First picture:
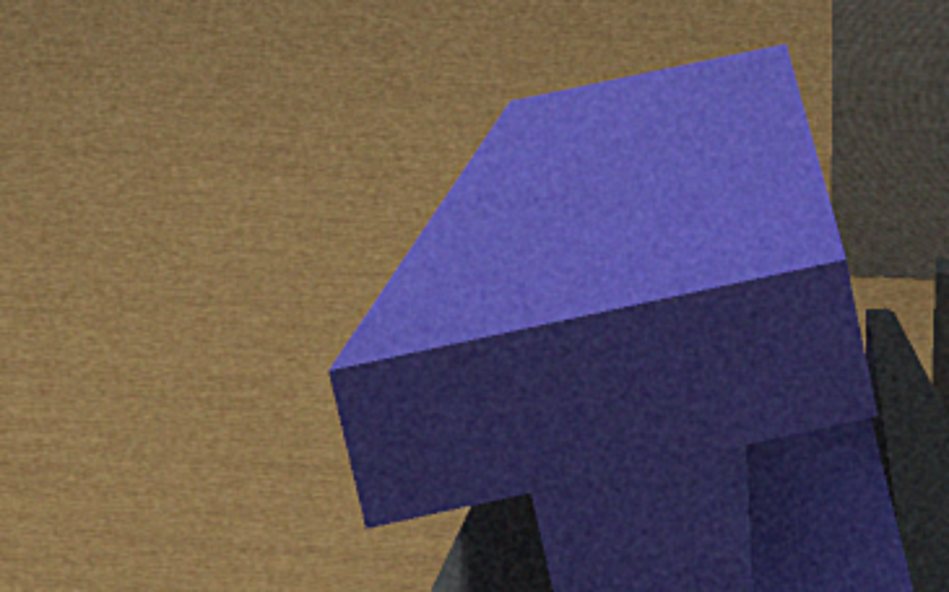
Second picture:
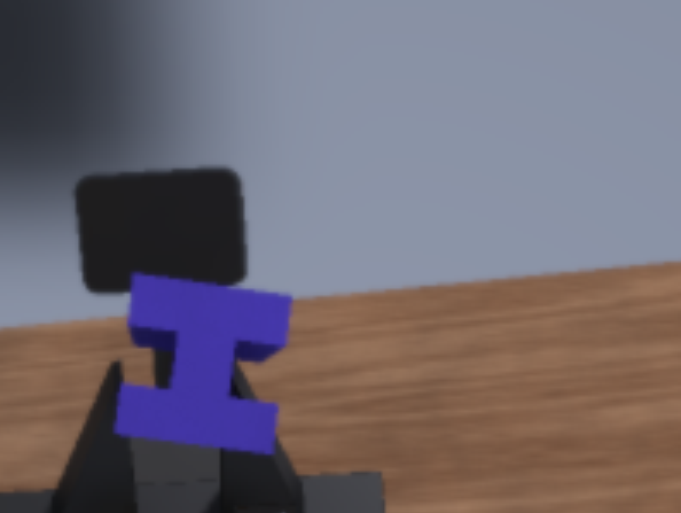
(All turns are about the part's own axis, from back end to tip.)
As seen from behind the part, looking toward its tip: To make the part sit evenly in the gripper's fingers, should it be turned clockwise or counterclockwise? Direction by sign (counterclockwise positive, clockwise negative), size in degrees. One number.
-10
